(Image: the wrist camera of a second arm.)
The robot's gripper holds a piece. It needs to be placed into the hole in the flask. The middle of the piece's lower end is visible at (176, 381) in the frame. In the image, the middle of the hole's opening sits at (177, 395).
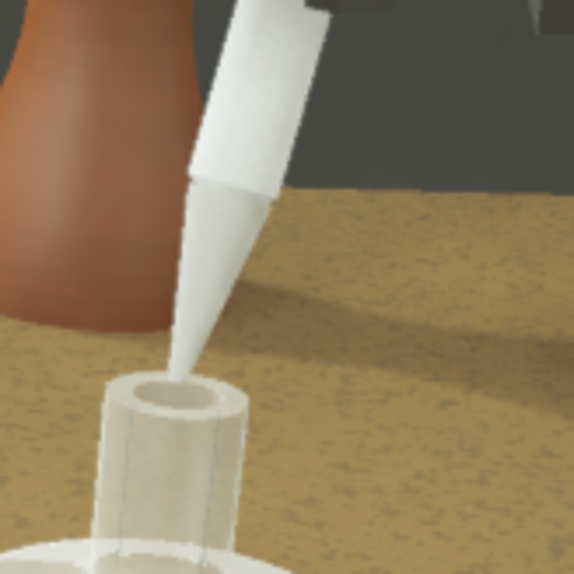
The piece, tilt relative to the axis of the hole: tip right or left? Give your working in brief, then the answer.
Tip at (176, 381)
30 mm back along its center line: (259, 95)
If it were straight, that would be at (206, 90)
The difference has a component of 53.9 px right
At about 10.08 px/mm, that's 53.9 / 10.08 = 5.3 mm
Its tail end leans asin(5.3 / 30) = 10° that way, so its tip points left
=> left
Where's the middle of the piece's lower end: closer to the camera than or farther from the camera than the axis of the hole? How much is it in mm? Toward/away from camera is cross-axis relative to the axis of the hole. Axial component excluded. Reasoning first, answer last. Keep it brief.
Tip at (176, 381), hole at (177, 395)
Gap along the axis ≈ 3.0 mm
Pushed straight in, it lands at (173, 409)
Its miss has a component of 15.0 px closer to the camera
Scale that way ≈ 3.03 px/mm
Offset = 15.0 / 3.03 = 5.0 mm
=> closer, 5.0 mm
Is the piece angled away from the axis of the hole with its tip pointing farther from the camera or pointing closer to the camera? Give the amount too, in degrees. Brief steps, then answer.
If it were straight, the piece would be seen about 72° from end-on
It's seen about 85° from end-on
Its tail end leans 85 - 72 = 13° farther from the camera, so its tip points closer to the camera
=> closer, 13°
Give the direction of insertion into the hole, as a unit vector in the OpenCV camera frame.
[-0.09, 0.91, 0.39]
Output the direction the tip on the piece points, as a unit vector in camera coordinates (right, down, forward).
[-0.27, 0.95, 0.17]
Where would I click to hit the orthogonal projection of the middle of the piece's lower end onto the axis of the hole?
(180, 367)
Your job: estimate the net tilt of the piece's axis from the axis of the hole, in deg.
17°
